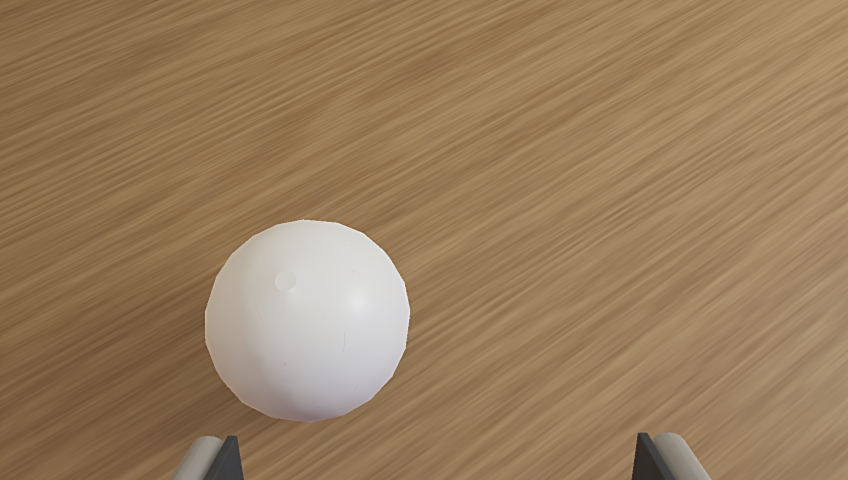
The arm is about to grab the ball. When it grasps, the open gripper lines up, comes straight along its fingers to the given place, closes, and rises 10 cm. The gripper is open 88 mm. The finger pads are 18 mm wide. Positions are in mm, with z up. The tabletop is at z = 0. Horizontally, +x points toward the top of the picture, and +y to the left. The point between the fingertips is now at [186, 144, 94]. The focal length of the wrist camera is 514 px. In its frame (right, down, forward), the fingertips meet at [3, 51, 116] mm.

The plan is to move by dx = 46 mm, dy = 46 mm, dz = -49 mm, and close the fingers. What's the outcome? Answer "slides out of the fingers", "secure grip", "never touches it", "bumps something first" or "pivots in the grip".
secure grip

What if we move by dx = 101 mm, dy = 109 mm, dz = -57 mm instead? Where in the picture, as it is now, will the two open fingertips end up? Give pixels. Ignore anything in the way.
[68, 212] and [277, 208]

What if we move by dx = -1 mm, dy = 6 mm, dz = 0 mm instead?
[214, 470] and [604, 467]

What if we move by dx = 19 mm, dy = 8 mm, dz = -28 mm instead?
[259, 400] and [560, 398]

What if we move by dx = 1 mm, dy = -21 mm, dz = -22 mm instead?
[350, 467] and [684, 465]

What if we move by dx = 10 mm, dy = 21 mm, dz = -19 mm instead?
[195, 429] and [521, 427]
